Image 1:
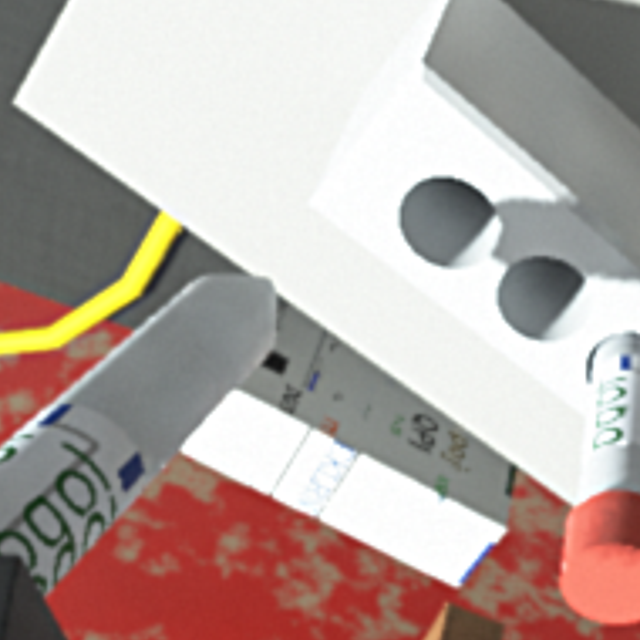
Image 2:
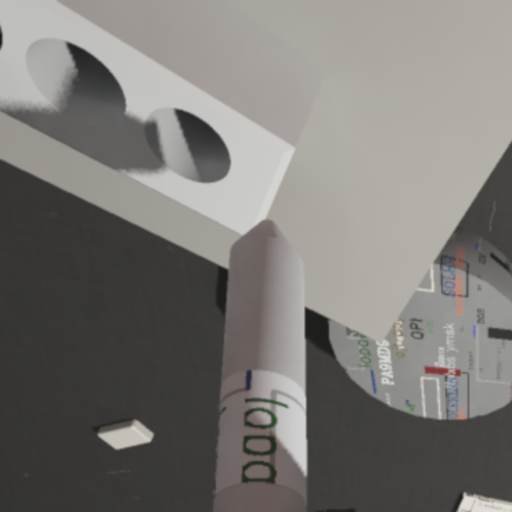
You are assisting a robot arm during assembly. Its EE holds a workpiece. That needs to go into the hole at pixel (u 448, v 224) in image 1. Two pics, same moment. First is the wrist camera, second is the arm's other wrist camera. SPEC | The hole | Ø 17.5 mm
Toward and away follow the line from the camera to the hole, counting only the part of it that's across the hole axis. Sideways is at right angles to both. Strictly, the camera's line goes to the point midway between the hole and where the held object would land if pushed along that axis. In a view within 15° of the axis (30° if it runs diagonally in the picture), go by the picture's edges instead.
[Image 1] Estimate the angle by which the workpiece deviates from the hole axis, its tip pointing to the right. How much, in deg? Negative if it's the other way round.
10
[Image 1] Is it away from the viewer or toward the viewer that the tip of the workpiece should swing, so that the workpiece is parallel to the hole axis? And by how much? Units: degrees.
3 degrees toward
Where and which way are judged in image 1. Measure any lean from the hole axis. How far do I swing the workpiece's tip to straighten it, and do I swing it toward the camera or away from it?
3°, toward the camera
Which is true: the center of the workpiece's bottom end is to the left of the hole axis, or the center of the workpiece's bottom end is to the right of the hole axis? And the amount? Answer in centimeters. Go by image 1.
2.25 cm left
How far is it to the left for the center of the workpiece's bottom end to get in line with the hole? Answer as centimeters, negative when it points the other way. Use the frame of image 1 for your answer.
-2.25
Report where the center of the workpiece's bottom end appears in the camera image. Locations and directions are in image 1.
[264, 286]
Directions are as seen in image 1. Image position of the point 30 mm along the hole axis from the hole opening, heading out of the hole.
[419, 319]
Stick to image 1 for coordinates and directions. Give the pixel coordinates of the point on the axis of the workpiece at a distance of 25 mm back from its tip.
[188, 360]
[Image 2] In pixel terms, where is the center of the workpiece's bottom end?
[268, 225]
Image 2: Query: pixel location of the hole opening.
[188, 147]
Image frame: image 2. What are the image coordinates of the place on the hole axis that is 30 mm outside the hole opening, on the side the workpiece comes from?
[149, 212]
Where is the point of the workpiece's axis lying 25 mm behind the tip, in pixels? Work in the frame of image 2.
[266, 302]
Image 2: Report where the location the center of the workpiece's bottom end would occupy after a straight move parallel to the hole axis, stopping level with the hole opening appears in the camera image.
[294, 161]
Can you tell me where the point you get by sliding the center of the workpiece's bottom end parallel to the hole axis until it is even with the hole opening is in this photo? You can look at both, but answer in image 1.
[310, 194]
